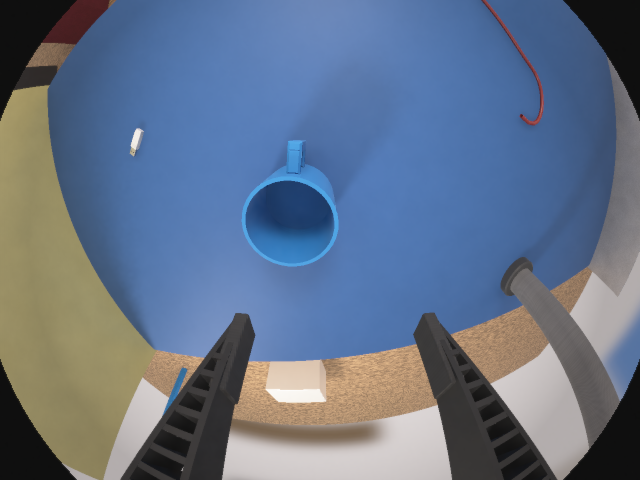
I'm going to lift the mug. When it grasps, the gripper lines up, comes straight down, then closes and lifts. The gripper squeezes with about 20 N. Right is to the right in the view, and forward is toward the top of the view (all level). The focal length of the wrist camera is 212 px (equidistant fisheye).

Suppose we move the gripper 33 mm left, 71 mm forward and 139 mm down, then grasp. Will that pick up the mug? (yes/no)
yes

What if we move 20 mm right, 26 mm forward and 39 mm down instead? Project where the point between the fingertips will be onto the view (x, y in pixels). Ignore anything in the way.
(368, 248)

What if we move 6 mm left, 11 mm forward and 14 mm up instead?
(326, 339)

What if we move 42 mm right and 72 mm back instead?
(385, 380)

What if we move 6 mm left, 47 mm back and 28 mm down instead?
(324, 337)
